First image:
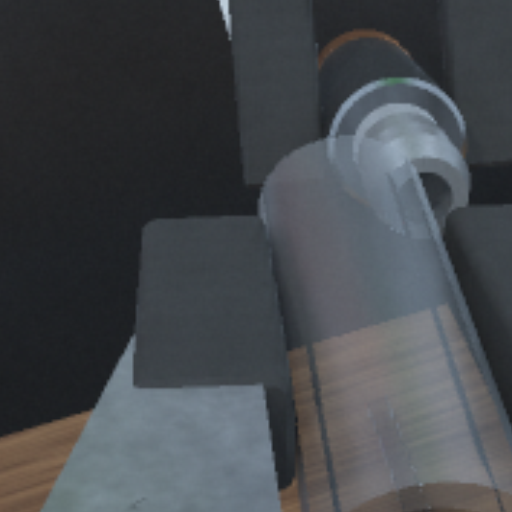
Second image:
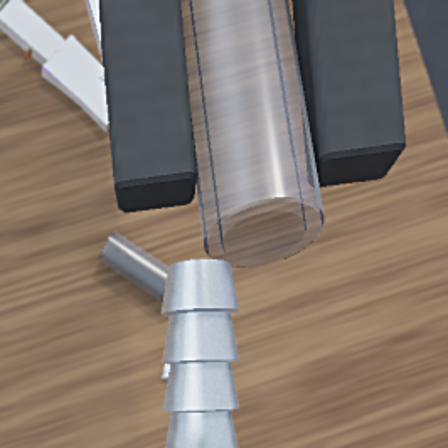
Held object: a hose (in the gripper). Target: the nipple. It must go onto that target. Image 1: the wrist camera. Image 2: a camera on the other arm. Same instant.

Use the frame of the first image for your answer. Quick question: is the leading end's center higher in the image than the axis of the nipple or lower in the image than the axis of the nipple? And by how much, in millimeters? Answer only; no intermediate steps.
0.0 mm

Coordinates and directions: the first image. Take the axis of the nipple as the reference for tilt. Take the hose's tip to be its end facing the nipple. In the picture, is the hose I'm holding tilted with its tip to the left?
Yes

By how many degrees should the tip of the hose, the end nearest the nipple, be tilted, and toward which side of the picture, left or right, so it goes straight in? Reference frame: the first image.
6° to the right

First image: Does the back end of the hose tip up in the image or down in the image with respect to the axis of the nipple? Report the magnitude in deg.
19° down

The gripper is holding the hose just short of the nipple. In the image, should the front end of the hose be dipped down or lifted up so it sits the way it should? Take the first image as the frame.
down

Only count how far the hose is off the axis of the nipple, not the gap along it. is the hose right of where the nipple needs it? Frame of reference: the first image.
no

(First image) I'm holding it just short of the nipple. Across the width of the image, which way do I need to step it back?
To the right.

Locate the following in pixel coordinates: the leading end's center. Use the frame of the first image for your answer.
x=340, y=204

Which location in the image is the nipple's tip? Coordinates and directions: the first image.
x=425, y=198

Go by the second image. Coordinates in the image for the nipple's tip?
x=199, y=265

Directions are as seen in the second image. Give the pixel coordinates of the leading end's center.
x=263, y=237

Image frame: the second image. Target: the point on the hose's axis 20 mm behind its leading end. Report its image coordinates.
x=241, y=86

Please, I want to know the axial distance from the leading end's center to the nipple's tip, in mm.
2.7

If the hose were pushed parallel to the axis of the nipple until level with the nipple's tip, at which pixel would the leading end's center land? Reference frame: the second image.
x=263, y=262

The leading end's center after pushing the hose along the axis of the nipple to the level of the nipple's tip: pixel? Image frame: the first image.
x=338, y=196

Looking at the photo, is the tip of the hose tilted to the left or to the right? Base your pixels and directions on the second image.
To the right.
